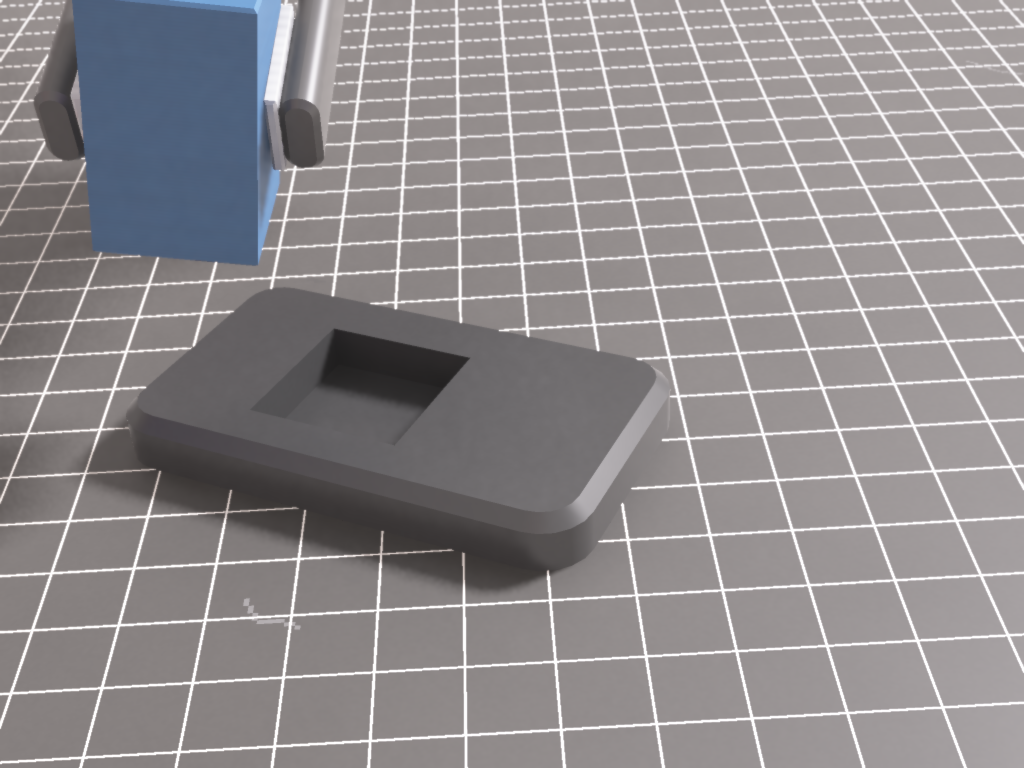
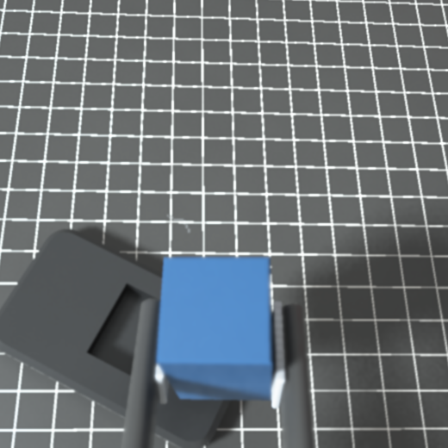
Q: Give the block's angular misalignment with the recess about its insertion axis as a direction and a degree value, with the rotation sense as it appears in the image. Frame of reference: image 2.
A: anticlockwise 25 deg
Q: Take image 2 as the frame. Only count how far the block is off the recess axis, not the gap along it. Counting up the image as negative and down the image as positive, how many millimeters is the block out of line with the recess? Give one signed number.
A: +10 mm
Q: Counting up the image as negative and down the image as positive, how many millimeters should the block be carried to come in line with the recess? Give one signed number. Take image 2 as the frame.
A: -10 mm
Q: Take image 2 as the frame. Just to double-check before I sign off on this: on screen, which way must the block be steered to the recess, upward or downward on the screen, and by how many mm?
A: Upward, 10 mm
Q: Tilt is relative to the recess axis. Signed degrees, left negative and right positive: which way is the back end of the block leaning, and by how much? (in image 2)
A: -8°
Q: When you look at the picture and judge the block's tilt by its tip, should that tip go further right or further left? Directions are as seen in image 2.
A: The tip should go further left.
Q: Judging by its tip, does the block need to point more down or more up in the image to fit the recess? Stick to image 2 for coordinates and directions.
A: up
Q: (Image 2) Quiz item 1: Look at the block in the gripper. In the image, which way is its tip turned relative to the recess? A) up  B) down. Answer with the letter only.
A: B
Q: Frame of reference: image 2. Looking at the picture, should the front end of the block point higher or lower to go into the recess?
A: higher
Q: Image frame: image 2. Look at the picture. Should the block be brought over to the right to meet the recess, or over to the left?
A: left
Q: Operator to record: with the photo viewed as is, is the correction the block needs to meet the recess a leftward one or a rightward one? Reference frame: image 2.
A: Leftward
